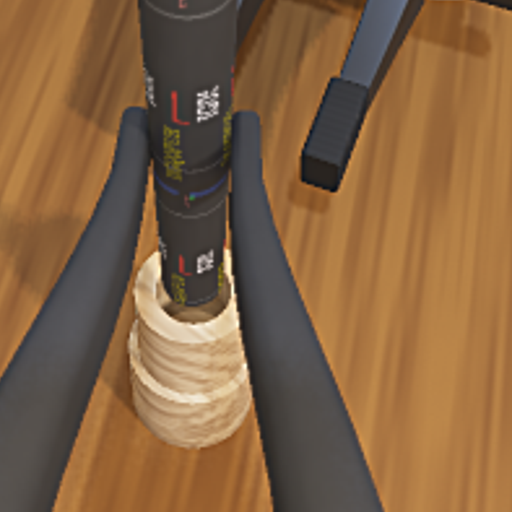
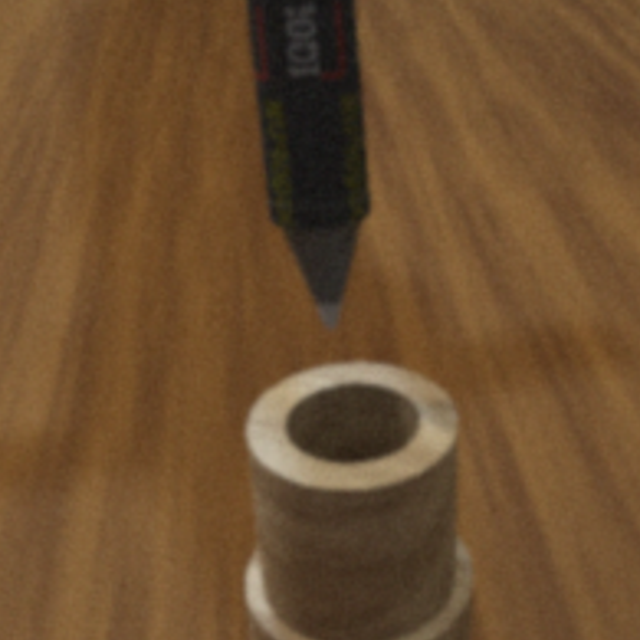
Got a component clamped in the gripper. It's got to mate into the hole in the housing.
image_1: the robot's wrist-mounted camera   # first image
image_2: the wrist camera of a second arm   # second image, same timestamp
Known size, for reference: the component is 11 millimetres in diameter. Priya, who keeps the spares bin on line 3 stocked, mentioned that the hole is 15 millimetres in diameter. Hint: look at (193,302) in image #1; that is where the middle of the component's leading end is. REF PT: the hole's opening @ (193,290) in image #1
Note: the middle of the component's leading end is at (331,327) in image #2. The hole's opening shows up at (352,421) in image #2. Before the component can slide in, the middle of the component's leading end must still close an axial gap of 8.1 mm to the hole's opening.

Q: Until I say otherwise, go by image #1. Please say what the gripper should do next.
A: Swing the component's upper end 9.5° farther from the camera, pivoting on its leading end. Shift the component 7.3 mm farther from the camera. Then guide it straight in.
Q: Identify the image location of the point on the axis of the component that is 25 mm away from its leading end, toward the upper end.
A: (192,251)
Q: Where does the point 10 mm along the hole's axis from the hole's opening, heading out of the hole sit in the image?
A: (194,263)
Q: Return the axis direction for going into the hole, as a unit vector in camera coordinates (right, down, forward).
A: [-0.03, 0.59, 0.81]
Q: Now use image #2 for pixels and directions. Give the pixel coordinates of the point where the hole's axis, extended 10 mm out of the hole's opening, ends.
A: (349,345)
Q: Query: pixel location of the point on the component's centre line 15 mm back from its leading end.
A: (319,198)
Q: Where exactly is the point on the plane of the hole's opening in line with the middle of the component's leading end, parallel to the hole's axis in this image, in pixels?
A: (334,386)
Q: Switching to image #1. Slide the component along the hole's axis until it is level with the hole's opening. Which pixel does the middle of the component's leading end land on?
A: (192,323)
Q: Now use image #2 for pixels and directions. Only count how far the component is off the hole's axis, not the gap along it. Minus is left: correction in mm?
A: 1.9 mm
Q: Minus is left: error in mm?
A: -1.9 mm
